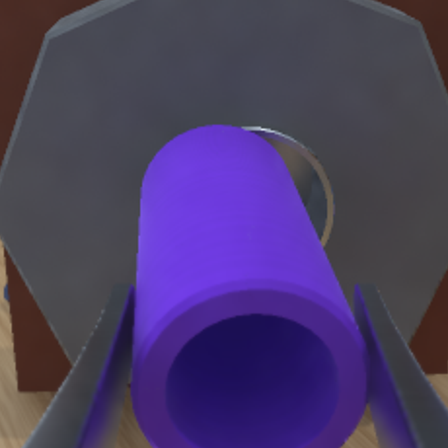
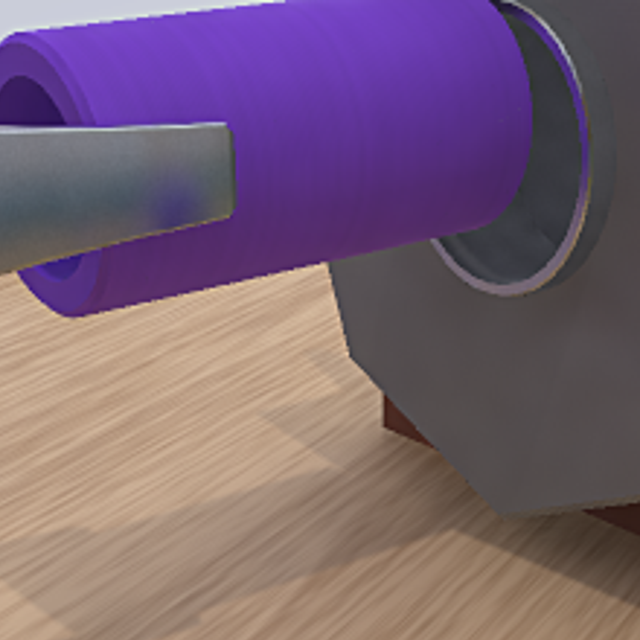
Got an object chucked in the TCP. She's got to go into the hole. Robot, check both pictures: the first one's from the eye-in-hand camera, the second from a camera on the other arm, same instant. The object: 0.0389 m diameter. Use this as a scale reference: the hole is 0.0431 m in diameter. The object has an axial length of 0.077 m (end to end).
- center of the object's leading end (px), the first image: [216, 197]
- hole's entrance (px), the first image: [245, 213]
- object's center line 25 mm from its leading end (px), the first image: [225, 241]
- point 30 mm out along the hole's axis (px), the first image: [257, 268]
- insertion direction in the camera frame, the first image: [-0.03, -0.25, 0.97]
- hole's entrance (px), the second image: [491, 152]
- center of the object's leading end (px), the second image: [452, 110]
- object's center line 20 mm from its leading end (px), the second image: [356, 126]
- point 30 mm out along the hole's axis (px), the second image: [344, 174]
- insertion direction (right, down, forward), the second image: [0.81, -0.29, 0.51]
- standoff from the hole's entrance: 2.3 mm
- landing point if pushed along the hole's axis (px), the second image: [462, 108]
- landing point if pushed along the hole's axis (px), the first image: [216, 193]

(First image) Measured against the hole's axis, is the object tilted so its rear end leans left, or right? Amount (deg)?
1 degree right

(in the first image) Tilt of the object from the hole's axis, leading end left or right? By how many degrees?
1 degree left

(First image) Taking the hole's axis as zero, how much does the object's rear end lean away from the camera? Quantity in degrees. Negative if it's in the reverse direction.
1

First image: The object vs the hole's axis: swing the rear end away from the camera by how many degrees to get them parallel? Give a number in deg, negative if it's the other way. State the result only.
-1

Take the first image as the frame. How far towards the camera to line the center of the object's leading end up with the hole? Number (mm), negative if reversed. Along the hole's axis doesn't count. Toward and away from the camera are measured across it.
-7.0

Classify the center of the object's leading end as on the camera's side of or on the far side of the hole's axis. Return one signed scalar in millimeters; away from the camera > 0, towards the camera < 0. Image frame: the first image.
-7.0
